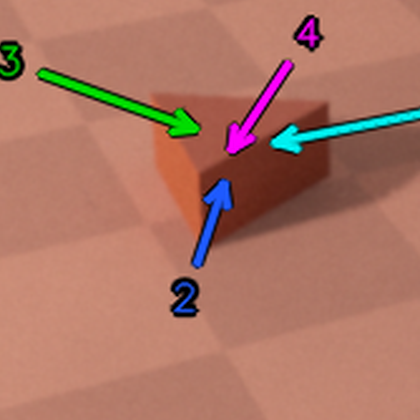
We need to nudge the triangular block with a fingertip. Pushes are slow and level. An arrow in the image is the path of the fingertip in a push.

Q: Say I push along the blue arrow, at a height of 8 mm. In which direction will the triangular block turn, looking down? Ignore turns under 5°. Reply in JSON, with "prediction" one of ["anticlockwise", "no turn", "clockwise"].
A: {"prediction": "clockwise"}
